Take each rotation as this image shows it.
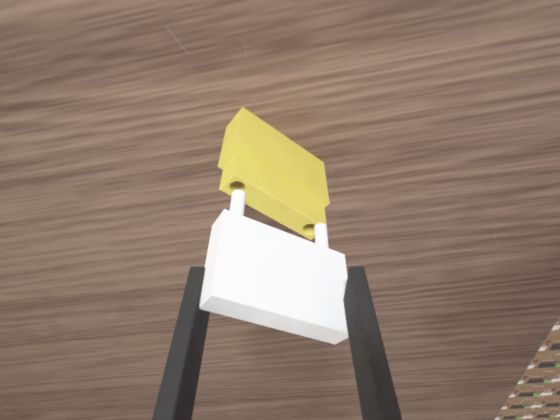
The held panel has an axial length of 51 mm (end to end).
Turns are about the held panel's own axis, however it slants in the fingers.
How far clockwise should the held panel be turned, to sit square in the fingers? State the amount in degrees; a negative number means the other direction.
-30

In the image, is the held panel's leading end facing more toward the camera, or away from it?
away

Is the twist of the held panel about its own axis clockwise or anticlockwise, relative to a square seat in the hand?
clockwise
